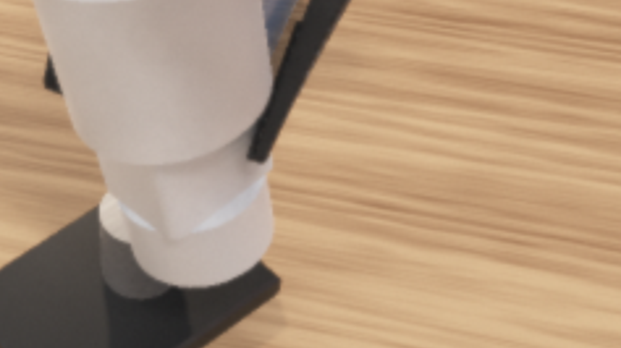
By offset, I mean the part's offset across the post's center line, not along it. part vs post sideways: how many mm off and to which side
12.8 mm, right
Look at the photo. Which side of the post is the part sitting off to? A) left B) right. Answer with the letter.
B
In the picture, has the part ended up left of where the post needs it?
No
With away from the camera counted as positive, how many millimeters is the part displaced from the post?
-7.4 mm
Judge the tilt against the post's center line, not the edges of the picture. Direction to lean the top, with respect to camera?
Toward the camera.
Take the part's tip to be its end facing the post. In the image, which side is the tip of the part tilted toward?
Right
